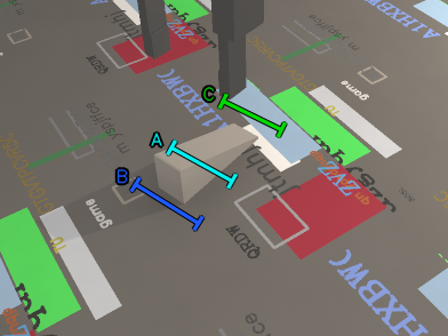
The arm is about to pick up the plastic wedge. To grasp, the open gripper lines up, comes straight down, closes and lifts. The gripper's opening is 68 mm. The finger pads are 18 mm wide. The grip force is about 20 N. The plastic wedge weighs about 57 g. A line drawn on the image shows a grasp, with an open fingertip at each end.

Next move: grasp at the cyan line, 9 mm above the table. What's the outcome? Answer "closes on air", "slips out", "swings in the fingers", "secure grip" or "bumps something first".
secure grip
